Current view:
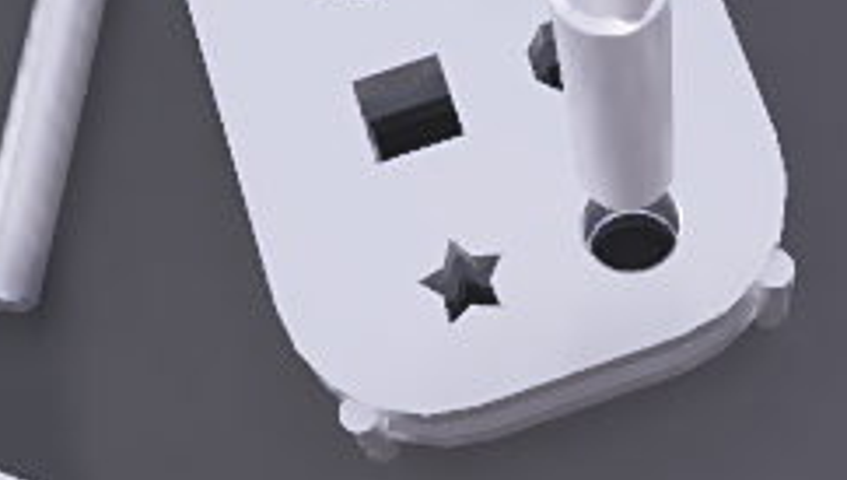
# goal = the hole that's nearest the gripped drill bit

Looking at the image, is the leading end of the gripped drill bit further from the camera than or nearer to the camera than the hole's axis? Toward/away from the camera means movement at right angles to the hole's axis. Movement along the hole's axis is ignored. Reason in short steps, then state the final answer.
Bottom at (625, 167), hole at (630, 223)
Gap along the axis ≈ 44.5 mm
Pushed straight in, it lands at (636, 276)
Its miss has a component of 53.3 px nearer to the camera
Scale that way ≈ 7.94 px/mm
Offset = 53.3 / 7.94 = 6.7 mm
=> Nearer
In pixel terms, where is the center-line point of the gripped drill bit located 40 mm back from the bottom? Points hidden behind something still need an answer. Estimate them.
(612, 24)
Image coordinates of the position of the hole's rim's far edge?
(626, 176)
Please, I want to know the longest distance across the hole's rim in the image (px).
98 px
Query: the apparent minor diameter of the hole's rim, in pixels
94 px
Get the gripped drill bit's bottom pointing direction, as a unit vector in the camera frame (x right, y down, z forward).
[0.08, 0.38, 0.92]
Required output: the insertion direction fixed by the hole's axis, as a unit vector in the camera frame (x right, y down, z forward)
[0.08, 0.38, 0.92]
